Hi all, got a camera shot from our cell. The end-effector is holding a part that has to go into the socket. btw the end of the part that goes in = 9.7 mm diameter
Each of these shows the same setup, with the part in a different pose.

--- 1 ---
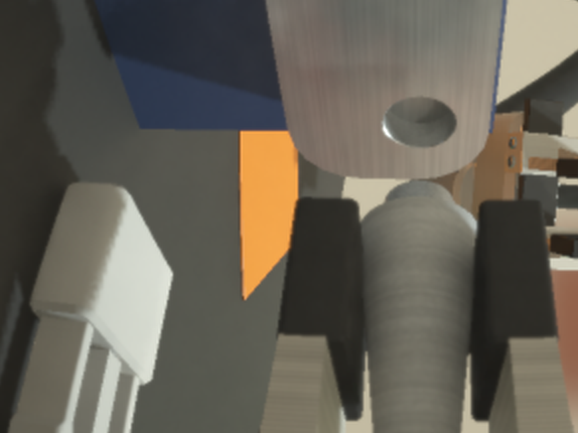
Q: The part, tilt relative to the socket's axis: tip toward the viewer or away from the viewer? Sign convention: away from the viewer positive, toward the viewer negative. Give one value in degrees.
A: 0
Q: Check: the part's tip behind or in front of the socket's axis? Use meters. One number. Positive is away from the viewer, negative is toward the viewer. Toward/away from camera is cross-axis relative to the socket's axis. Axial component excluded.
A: 0.000
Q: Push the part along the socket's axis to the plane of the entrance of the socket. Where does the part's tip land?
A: (419, 123)
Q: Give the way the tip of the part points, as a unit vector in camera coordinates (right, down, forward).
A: [0.00, -0.71, 0.71]

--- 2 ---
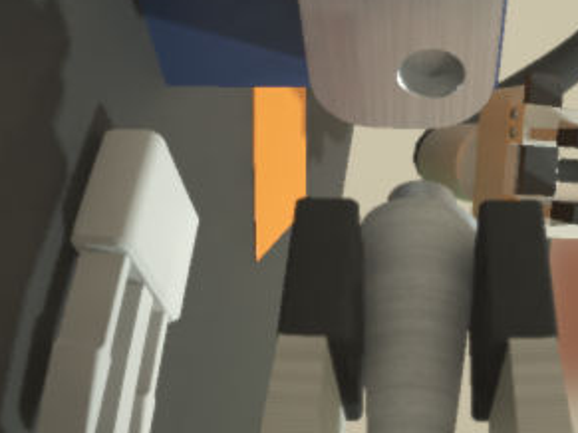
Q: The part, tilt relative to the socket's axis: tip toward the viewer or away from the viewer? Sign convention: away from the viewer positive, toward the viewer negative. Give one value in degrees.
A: 0
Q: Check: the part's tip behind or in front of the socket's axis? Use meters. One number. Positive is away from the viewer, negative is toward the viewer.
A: -0.002
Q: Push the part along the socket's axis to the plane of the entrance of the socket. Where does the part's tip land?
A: (422, 65)
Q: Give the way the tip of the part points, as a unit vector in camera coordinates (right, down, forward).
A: [0.04, -0.72, 0.69]

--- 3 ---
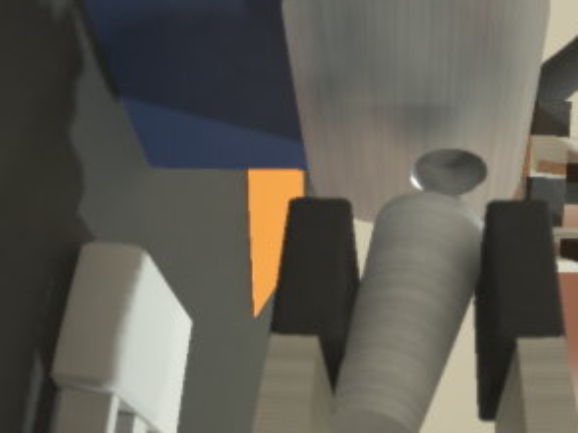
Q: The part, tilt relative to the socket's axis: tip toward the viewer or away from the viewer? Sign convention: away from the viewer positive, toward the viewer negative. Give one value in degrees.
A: 17
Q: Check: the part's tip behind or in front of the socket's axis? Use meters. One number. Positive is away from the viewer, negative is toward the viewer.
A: 0.000
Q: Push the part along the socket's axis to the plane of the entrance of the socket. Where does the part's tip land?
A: (437, 173)
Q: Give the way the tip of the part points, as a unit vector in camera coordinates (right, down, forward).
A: [0.20, -0.50, 0.84]

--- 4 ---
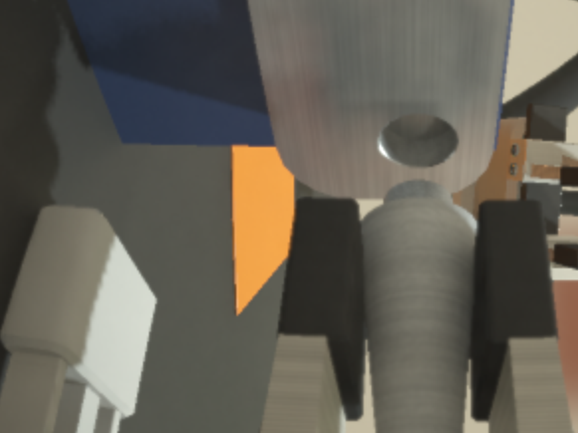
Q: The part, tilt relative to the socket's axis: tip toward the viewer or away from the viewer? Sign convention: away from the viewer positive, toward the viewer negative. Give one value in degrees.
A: -2
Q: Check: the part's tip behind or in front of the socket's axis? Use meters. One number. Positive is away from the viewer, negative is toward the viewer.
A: 0.004
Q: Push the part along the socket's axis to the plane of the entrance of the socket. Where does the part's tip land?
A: (418, 159)
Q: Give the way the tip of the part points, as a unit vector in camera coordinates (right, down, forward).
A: [-0.01, -0.73, 0.68]

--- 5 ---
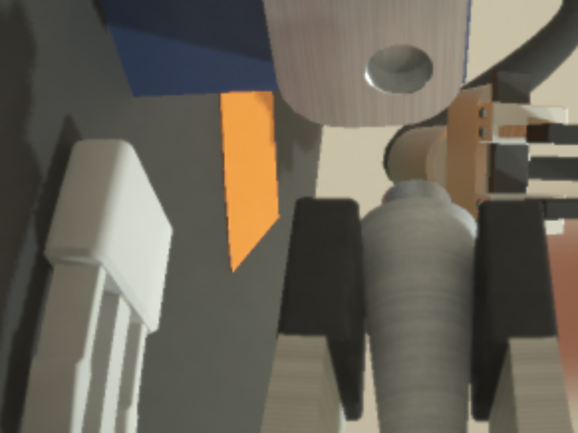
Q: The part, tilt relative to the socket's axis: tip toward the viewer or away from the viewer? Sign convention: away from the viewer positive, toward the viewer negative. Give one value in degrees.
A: -1
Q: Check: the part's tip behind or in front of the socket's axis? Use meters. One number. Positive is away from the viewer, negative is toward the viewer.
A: -0.001
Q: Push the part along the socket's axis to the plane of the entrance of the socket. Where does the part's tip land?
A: (406, 66)
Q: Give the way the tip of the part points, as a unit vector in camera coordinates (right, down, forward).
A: [-0.03, -0.73, 0.68]
